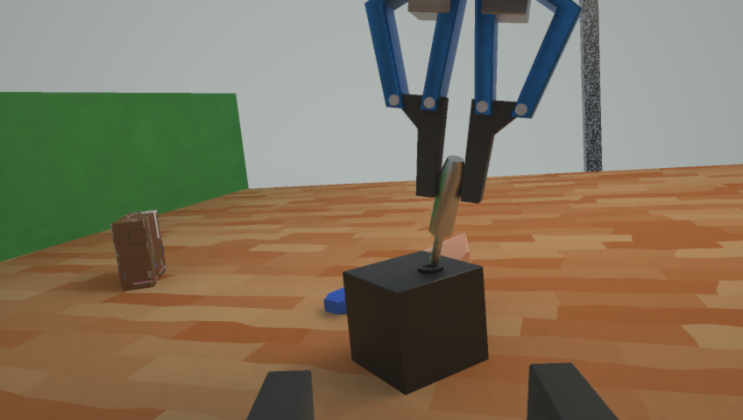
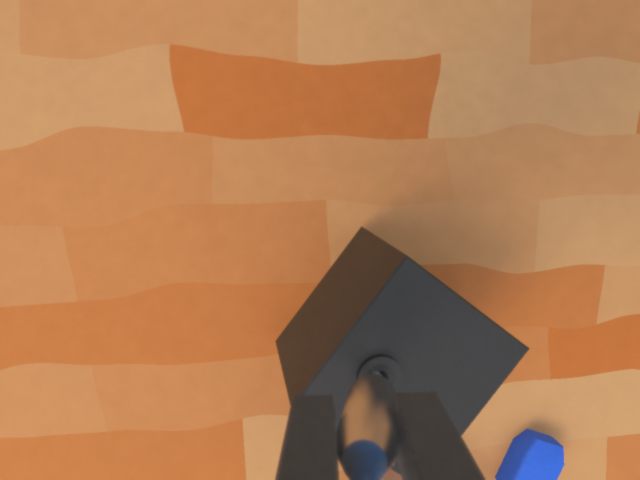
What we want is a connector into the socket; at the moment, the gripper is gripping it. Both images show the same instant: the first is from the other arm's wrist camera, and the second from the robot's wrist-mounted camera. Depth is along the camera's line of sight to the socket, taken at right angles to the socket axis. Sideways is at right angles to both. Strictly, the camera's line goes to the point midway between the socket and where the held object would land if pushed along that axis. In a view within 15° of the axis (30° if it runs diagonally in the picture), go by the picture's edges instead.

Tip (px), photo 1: [433, 264]
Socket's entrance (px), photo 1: [430, 266]
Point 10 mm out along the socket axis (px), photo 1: [428, 245]
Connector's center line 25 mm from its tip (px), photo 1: [443, 217]
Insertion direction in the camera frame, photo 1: [0.09, 0.98, 0.17]
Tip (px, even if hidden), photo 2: [375, 378]
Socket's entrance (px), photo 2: [380, 378]
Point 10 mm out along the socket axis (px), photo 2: [392, 397]
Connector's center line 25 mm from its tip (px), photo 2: [371, 407]
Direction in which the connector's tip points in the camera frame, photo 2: [0.14, 0.02, 0.99]
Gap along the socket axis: 1 mm
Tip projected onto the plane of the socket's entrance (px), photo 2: [374, 376]
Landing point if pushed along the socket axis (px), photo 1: [433, 266]

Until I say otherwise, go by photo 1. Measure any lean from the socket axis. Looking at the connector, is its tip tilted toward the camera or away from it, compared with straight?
away

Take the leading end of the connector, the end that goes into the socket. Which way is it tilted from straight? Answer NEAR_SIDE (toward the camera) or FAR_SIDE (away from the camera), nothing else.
FAR_SIDE

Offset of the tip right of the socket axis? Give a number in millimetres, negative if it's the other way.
+2

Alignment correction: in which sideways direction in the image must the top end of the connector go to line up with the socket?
Left

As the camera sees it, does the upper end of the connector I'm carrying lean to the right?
Yes

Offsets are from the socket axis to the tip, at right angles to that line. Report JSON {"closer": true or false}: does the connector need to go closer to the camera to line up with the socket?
{"closer": false}

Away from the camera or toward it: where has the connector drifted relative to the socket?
Toward it

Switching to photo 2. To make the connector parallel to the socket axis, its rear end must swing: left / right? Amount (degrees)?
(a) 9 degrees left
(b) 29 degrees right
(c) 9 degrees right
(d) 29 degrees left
c
